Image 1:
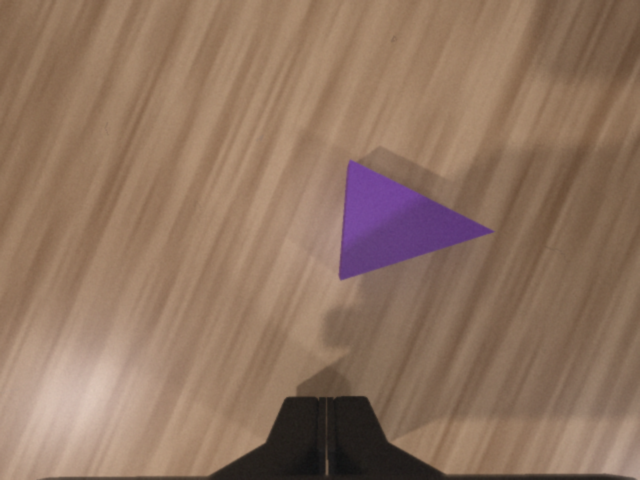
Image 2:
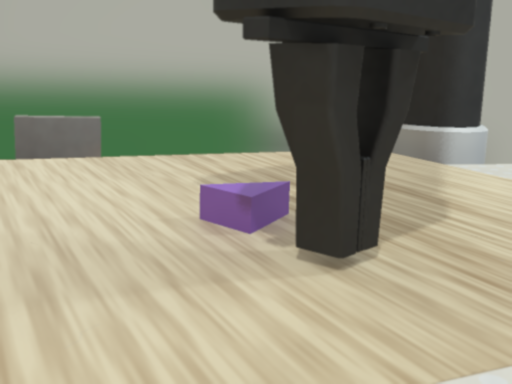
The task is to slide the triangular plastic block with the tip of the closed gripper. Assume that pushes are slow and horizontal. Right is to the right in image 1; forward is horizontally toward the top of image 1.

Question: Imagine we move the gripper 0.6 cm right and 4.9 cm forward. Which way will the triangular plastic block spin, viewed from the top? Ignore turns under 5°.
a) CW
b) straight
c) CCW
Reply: a
